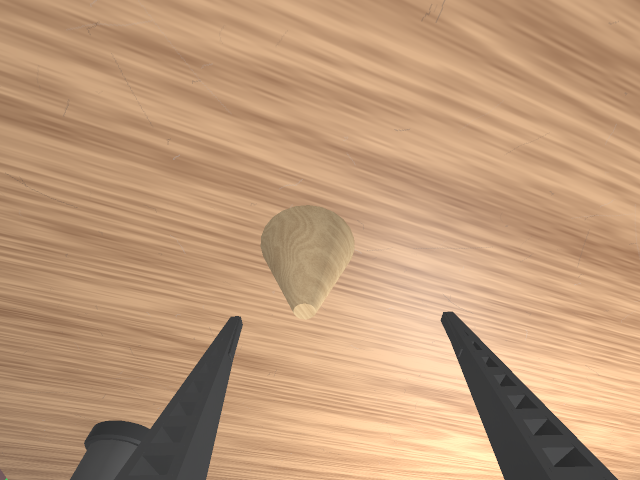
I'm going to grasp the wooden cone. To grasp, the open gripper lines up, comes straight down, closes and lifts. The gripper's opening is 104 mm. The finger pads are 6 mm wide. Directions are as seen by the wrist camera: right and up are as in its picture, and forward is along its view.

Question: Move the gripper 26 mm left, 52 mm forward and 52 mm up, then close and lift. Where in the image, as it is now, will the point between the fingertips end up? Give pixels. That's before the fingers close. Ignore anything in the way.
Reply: (299, 224)

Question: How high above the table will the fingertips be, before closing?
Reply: 16 mm

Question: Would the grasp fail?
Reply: Yes
